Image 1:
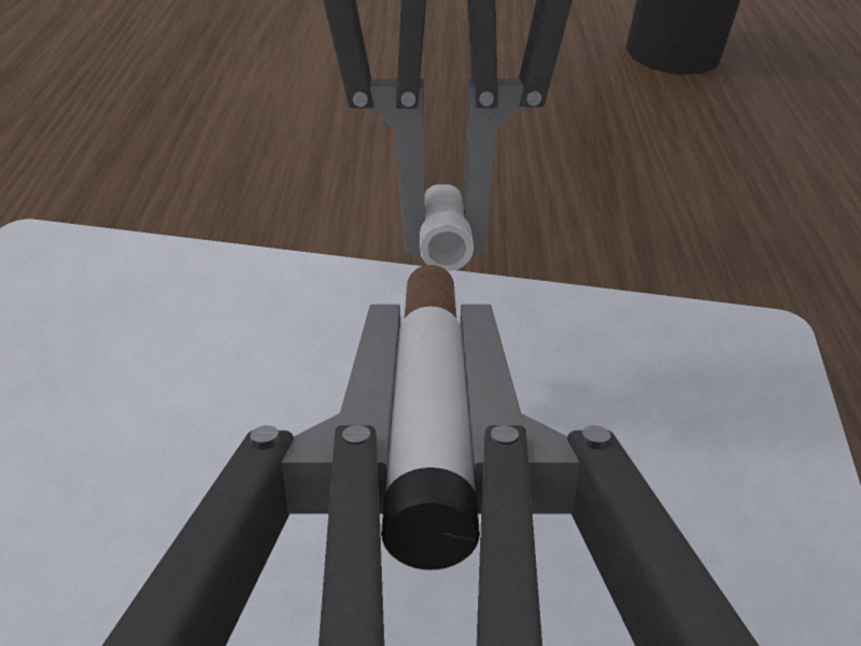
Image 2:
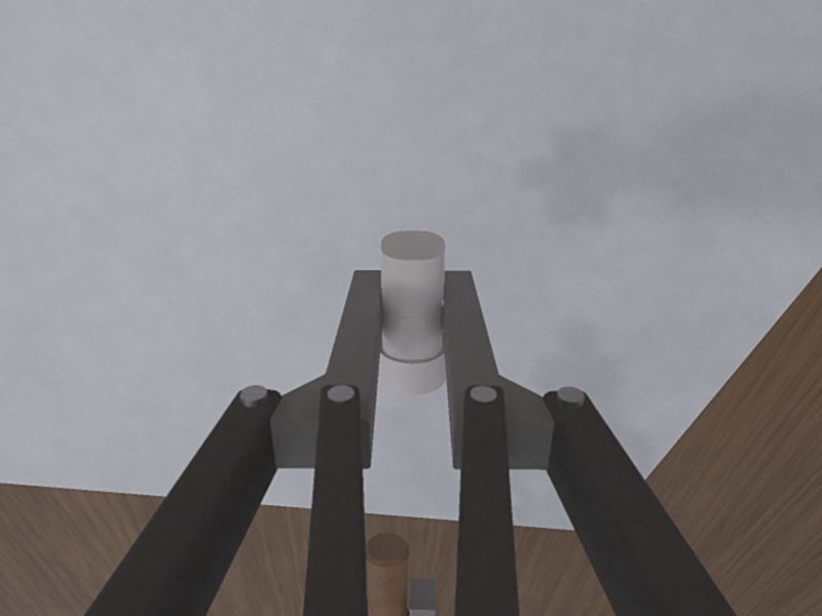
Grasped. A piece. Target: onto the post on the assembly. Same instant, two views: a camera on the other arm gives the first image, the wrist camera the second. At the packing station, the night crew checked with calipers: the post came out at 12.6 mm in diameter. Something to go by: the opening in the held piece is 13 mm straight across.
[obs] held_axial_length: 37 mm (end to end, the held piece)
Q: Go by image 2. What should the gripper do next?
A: Tilt the piece's rear end 6° farther from the camera, pivoting on its leading end. Move the piece 6 mm left and 9 mm closer to the camera. Then guide it straight on.
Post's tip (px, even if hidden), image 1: (430, 285)
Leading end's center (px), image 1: (446, 248)
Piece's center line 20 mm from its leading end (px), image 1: (444, 222)
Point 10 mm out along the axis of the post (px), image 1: (430, 270)
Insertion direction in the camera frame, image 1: [0.00, 0.47, -0.88]
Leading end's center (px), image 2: (411, 373)
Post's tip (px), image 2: (386, 546)
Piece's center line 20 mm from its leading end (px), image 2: (412, 307)
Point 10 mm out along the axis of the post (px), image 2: (386, 518)
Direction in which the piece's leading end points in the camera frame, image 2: [-0.01, 0.85, 0.53]
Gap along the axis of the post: 50 mm
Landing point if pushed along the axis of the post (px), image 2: (406, 522)
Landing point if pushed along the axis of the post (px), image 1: (450, 316)
